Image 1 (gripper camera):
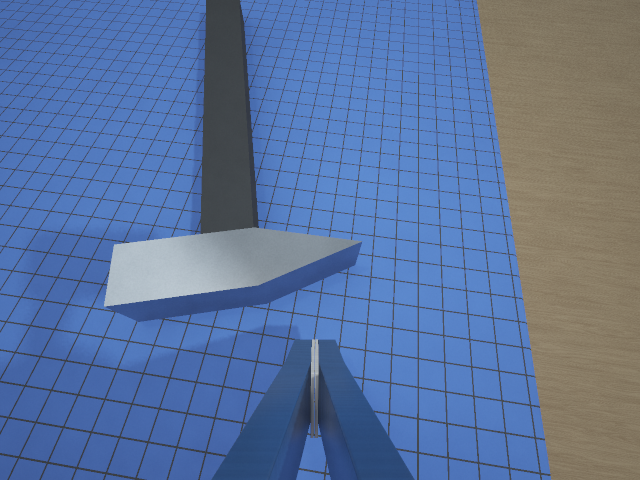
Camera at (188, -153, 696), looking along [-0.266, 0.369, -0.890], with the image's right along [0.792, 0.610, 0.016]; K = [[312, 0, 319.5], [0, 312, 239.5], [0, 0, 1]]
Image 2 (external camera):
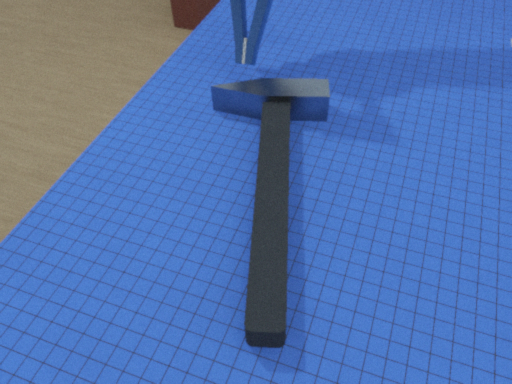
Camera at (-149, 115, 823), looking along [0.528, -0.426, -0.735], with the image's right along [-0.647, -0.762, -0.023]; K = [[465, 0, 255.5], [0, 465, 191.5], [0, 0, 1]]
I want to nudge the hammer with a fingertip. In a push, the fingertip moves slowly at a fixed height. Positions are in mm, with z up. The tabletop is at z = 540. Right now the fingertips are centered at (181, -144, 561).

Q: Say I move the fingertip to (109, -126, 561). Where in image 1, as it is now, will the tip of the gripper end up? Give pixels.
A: (220, 236)

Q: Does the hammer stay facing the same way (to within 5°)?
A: Yes.

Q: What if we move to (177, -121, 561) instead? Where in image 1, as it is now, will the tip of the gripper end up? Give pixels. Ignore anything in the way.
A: (339, 314)

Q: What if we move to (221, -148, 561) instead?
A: (393, 447)

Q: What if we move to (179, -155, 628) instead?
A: (274, 374)

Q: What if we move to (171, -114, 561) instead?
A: (337, 294)
